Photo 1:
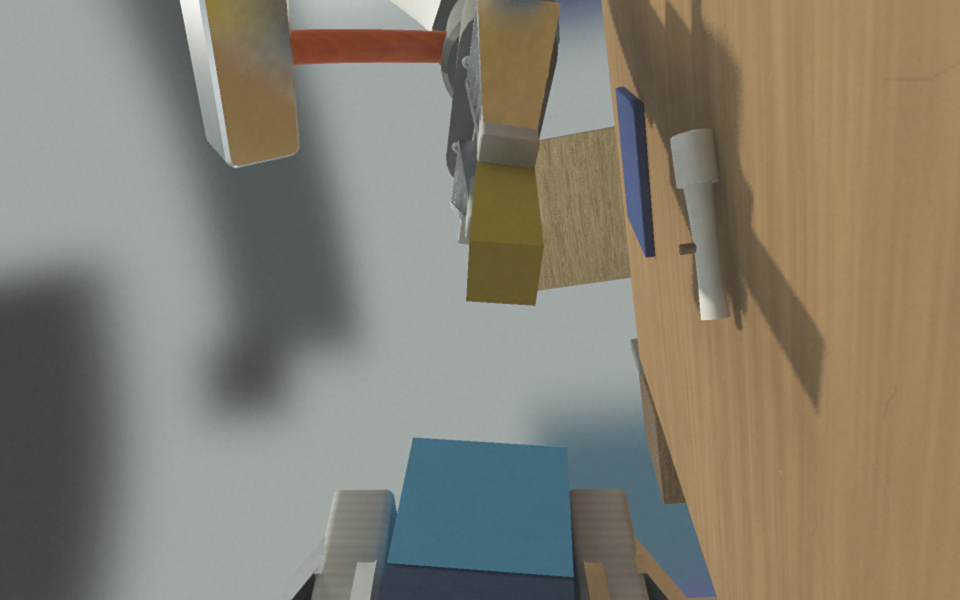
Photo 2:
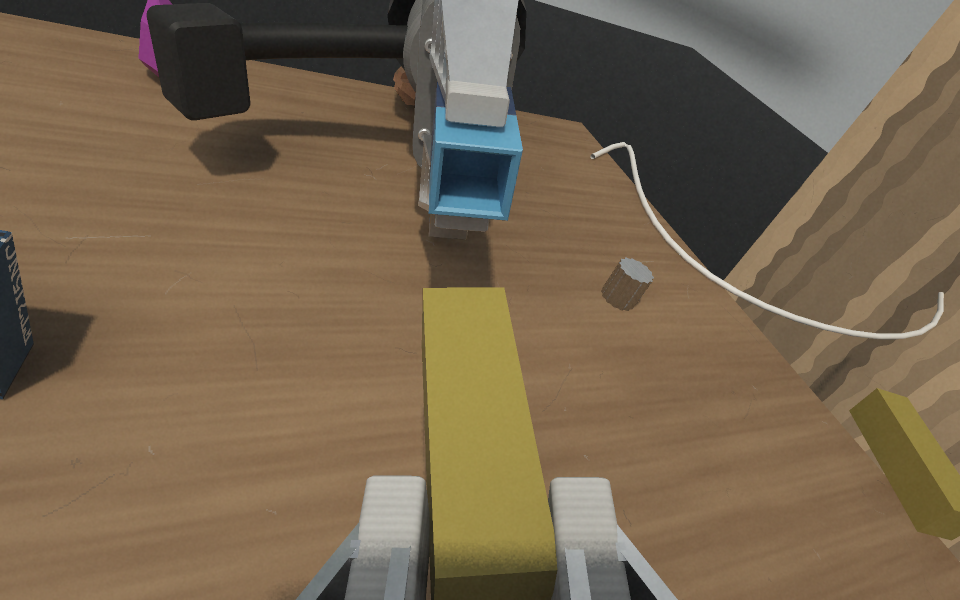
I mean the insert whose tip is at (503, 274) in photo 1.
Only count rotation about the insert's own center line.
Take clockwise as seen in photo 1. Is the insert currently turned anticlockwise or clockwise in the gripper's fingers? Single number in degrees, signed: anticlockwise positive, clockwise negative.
+5
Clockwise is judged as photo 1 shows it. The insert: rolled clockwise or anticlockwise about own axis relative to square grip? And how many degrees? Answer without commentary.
Anticlockwise, 5 degrees
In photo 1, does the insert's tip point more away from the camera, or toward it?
Toward
